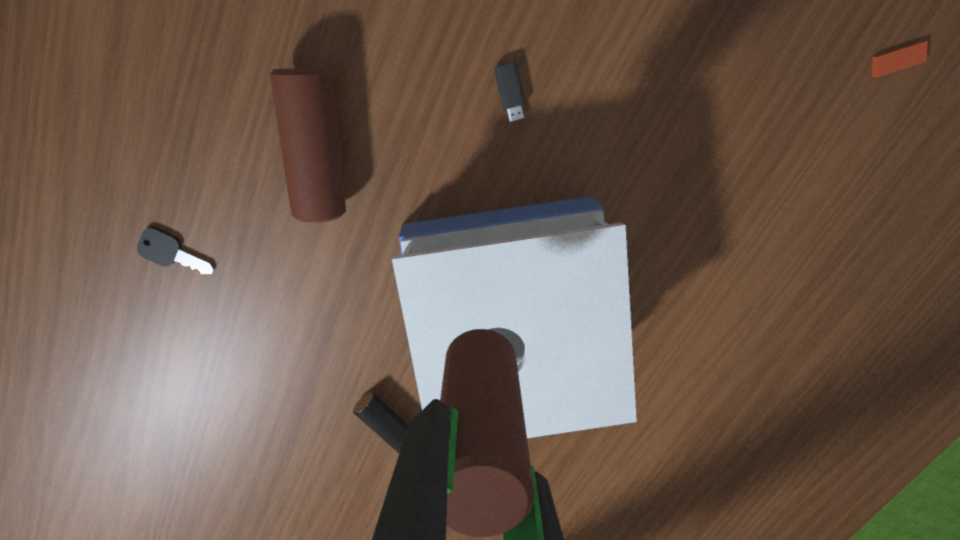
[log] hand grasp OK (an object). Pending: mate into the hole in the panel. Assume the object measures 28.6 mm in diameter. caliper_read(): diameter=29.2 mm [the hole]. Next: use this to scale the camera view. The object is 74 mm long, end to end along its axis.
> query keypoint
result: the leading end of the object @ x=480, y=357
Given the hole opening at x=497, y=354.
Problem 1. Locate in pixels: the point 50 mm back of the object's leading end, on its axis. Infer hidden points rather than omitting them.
x=481, y=441
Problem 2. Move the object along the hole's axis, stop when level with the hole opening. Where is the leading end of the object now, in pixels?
x=477, y=319
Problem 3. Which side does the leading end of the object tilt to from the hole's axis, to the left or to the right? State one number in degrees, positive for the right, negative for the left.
3.0
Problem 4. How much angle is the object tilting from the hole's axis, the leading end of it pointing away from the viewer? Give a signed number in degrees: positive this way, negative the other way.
-3.8
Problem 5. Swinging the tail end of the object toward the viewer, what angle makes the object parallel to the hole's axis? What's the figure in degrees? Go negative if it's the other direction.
3.8
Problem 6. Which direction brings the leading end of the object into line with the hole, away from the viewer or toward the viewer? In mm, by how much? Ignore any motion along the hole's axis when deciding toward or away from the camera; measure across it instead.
Away, 20.1 mm
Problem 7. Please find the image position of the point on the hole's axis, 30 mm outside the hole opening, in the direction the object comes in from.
x=502, y=385
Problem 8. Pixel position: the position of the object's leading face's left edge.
x=450, y=361
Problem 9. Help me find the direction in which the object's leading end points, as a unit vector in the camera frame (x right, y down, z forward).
[0.00, -0.35, 0.94]
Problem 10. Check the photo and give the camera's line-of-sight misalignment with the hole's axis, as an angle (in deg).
26.7 degrees
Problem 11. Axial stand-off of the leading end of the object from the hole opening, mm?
40.8 mm
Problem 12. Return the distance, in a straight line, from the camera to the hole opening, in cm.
24.7 cm
